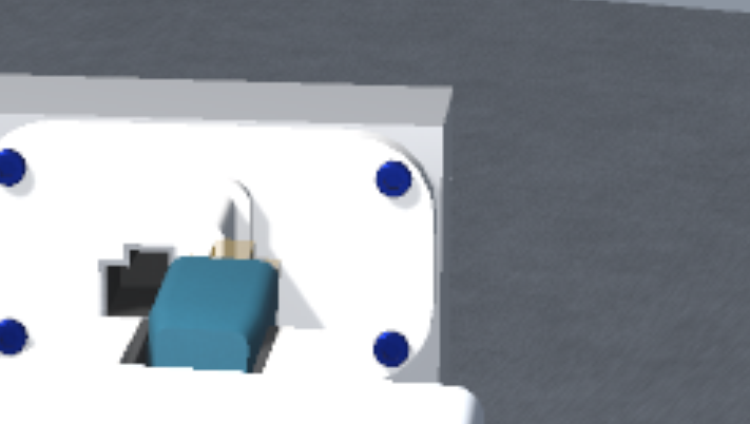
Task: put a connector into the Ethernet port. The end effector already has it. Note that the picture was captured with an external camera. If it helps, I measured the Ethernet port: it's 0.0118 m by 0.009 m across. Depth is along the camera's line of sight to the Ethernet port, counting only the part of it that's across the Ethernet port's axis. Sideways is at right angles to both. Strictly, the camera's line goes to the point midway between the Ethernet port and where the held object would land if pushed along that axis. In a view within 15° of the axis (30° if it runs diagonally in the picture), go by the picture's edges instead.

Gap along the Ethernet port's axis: 17.4 mm
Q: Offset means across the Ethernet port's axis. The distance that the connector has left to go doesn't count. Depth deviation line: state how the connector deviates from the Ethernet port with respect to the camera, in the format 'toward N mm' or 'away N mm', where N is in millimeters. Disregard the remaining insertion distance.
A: toward 11.1 mm
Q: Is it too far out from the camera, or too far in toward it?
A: Too far in toward the camera, 11.1 mm.
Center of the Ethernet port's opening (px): (150, 292)
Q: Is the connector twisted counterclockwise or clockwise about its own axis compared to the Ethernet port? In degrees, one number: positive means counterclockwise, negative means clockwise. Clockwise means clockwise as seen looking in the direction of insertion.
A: -2
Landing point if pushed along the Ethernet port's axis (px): (247, 246)
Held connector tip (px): (233, 281)
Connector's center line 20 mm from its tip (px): (218, 323)
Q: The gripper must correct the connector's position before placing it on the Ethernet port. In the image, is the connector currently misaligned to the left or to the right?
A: To the right
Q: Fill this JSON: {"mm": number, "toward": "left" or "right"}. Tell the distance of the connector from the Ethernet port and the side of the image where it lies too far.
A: {"mm": 9.4, "toward": "right"}
